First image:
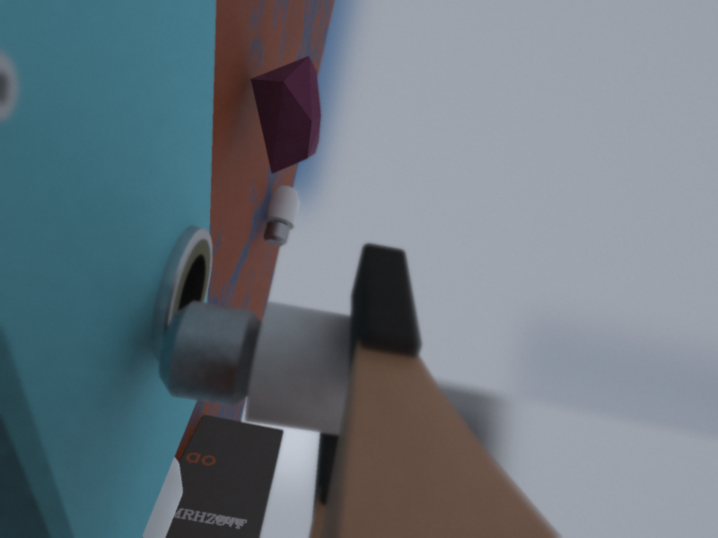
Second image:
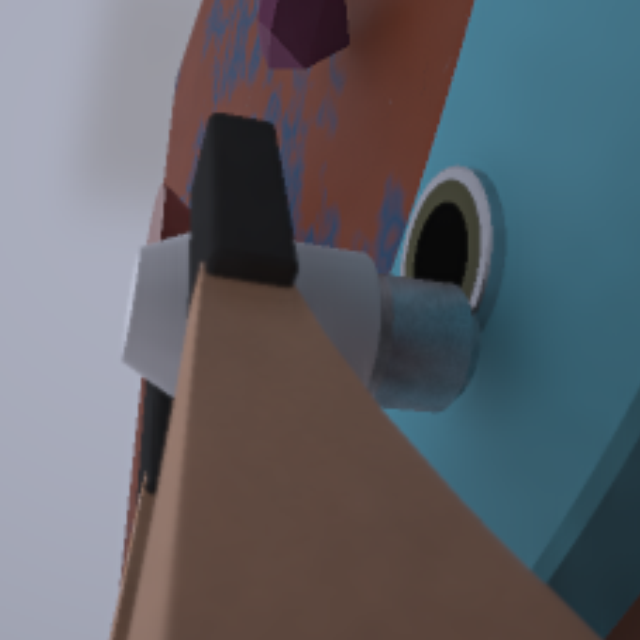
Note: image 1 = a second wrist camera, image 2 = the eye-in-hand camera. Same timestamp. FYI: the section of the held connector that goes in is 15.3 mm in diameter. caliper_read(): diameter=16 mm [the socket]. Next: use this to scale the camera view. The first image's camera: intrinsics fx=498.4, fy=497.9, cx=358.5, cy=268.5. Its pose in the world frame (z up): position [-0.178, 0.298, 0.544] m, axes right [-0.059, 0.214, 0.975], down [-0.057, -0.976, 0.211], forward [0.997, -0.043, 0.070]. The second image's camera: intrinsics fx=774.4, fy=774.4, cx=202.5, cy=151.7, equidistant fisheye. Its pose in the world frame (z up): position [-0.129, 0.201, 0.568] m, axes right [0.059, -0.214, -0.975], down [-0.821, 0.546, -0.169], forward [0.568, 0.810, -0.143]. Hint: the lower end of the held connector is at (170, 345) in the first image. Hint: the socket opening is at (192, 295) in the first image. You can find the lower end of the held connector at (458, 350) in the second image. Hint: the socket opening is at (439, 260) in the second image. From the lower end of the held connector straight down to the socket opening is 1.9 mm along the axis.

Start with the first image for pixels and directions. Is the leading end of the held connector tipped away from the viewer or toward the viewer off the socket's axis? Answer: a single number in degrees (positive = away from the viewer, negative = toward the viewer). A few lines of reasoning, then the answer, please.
If it were straight, the held connector would be seen about 76° from end-on
It's seen about 77° from end-on
Its tail end leans 77 - 76 = 1° away from the viewer, so its leading end points toward the viewer
=> -1

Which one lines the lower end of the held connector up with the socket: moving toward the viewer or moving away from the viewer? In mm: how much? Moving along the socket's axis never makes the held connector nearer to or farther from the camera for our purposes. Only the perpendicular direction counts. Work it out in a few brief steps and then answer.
The first image: leading end at (170, 345), socket at (192, 295)
The second image: leading end at (458, 350), socket at (439, 260)
Let g be the gap along the axis, d the offset away from the first image's camera, and s the offset downward in the first image
s ≈ 9.1 mm
In the first image it looks -1.4 mm out along the axis: 0.97 g + 0.23 d - 0.01 s = -1.4
In the second image it looks 10.2 mm across the axis (down is positive): -0.95 d - 0.3 s = 10.2
Solving: g = 1.9 mm, d = -13.6 mm
=> away, 13.6 mm

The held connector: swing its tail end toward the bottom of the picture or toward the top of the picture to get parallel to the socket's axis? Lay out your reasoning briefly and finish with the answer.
Leading end at (170, 345)
20 mm back along its center line: (294, 365)
If it were straight, that would be at (293, 370)
The difference has a component of 4.5 px toward the top of the picture
At about 6.28 px/mm, that's 4.5 / 6.28 = 0.7 mm
Its tail end leans asin(0.7 / 20) = 2° that way, so its leading end points toward the bottom of the picture
=> down

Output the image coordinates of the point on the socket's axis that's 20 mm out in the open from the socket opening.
(296, 317)

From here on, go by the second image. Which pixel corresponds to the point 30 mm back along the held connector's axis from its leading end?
(209, 317)

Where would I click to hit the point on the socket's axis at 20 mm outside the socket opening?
(298, 239)

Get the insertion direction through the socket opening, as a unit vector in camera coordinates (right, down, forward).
[0.98, 0.17, 0.14]

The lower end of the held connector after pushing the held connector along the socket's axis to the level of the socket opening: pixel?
(472, 351)

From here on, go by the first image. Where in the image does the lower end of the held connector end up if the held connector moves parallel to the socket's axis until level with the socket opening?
(158, 343)
